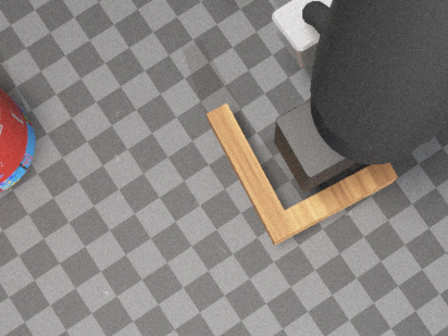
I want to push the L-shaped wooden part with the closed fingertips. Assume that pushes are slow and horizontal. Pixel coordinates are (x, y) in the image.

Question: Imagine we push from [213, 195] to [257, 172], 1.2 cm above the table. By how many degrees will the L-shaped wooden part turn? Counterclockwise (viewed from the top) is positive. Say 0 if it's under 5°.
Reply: -8
